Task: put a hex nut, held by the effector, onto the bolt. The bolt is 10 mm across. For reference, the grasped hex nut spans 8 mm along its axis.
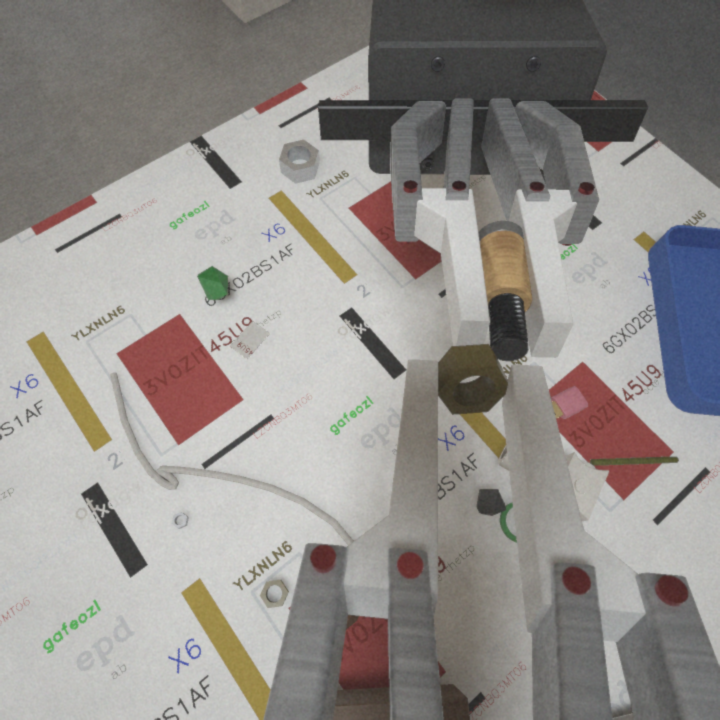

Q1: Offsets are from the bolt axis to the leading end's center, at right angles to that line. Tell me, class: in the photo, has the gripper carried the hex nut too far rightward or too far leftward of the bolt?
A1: It has carried it too far leftward.
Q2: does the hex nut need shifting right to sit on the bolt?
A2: yes
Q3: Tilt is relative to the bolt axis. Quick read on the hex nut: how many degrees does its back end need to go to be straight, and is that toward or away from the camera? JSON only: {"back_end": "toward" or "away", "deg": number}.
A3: {"back_end": "away", "deg": 9}
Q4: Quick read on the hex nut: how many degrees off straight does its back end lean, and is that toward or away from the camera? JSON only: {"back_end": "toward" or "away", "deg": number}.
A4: {"back_end": "toward", "deg": 9}
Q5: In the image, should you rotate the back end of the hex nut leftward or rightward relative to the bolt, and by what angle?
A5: Leftward, 13°
